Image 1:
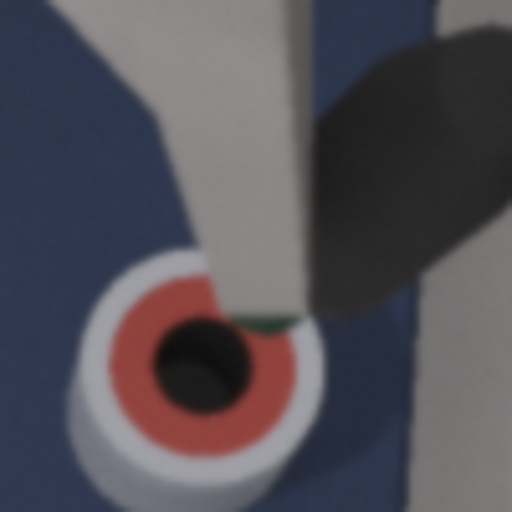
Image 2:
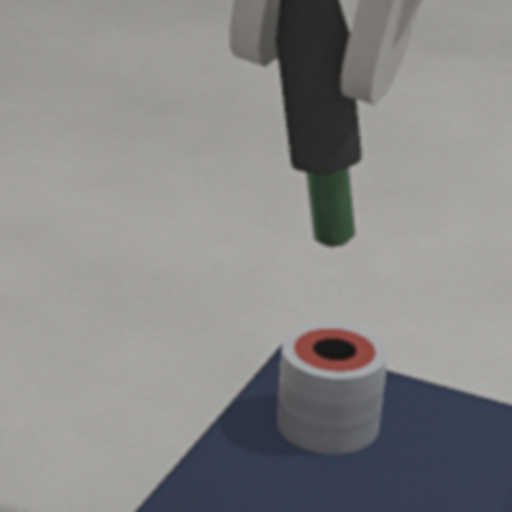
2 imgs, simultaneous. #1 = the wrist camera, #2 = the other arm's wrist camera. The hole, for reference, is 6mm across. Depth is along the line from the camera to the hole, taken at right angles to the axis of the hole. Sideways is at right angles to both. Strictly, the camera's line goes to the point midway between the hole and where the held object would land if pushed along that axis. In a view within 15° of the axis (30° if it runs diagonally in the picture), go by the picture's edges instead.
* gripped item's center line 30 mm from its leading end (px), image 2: (309, 7)
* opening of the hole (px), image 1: (203, 365)
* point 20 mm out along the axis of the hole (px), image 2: (347, 214)
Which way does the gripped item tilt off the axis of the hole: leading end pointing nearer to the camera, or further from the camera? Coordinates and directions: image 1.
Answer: nearer
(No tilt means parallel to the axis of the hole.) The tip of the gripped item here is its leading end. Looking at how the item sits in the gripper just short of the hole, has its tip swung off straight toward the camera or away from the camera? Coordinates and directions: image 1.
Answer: Its tip has swung 4° toward the camera.
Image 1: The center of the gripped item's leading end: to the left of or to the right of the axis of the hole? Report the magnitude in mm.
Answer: right, 1 mm
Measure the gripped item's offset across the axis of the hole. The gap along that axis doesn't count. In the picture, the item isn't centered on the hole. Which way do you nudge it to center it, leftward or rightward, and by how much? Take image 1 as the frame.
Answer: Leftward, 1 mm
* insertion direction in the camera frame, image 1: [-0.16, 0.27, 0.95]
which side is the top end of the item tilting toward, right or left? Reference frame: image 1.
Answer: right
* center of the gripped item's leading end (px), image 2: (335, 241)
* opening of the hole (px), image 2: (334, 349)
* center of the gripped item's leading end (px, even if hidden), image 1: (259, 290)
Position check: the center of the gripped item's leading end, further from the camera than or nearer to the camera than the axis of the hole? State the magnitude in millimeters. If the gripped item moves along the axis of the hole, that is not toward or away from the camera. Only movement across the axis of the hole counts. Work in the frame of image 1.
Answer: further, 1 mm
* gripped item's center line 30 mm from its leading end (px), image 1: (469, 113)
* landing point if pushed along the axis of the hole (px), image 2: (325, 347)
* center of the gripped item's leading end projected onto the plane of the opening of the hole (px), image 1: (224, 364)
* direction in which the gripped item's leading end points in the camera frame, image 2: [0.12, 0.88, 0.46]
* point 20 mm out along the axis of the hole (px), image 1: (245, 271)
